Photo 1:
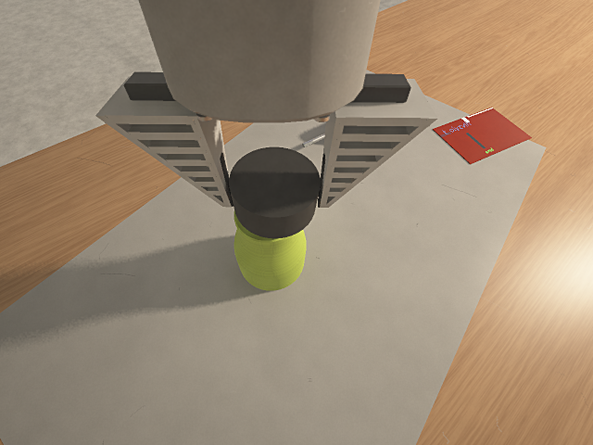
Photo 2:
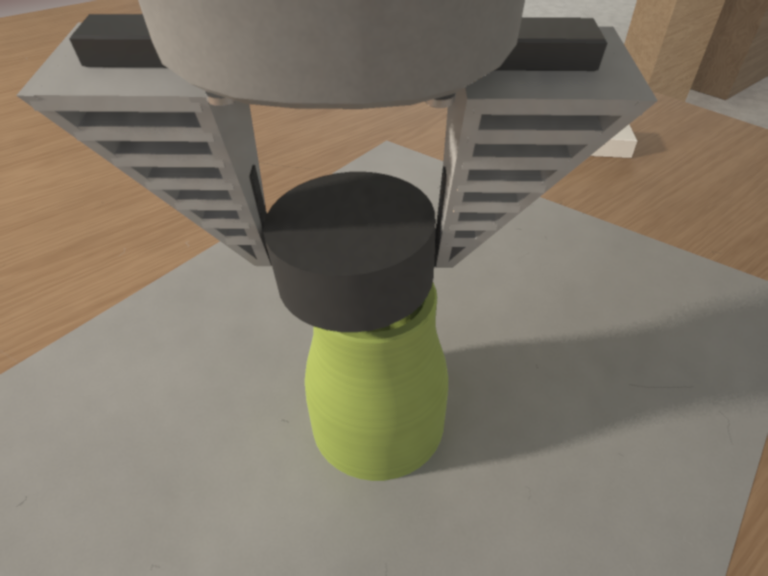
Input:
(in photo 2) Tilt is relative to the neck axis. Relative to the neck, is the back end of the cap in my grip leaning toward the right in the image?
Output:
No

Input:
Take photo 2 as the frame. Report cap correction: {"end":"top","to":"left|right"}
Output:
{"end":"top","to":"right"}

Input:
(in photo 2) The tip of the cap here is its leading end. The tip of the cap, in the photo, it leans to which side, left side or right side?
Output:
right

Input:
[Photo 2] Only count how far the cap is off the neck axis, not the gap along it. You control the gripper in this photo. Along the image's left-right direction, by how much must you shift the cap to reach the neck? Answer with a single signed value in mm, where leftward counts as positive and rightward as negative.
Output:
-5 mm

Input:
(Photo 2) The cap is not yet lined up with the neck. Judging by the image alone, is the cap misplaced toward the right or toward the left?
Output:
Toward the left

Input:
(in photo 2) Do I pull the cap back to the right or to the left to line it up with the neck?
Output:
right
